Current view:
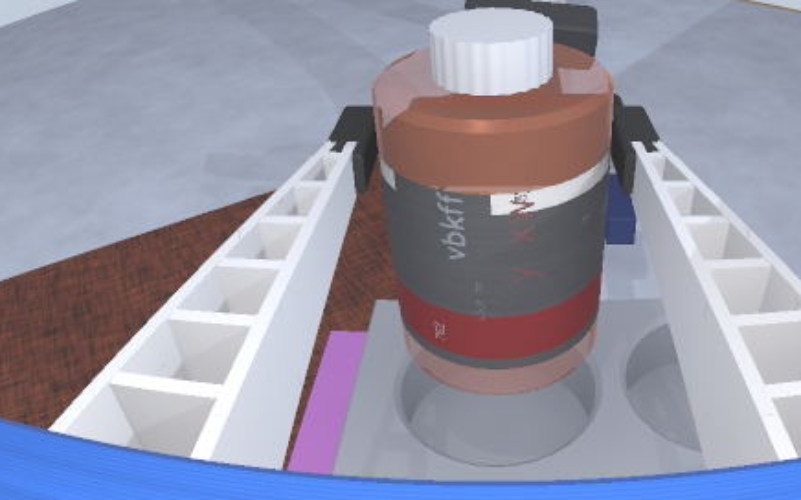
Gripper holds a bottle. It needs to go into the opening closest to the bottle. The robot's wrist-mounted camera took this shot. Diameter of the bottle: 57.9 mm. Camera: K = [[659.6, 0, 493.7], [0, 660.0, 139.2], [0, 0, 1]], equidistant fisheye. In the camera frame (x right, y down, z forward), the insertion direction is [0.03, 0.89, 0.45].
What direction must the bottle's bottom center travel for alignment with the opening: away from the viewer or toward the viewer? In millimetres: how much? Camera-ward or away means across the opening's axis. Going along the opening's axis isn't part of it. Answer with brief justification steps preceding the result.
Bottom at (500, 327), opening at (497, 382)
Gap along the axis ≈ 18.5 mm
Pushed straight in, it lands at (501, 369)
Its miss has a component of 12.8 px away from the viewer
Scale that way ≈ 2.29 px/mm
Offset = 12.8 / 2.29 = 5.6 mm
=> Toward, 5.6 mm
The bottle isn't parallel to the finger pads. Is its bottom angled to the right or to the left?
Right
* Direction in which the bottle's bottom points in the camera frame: [0.03, 0.89, 0.45]
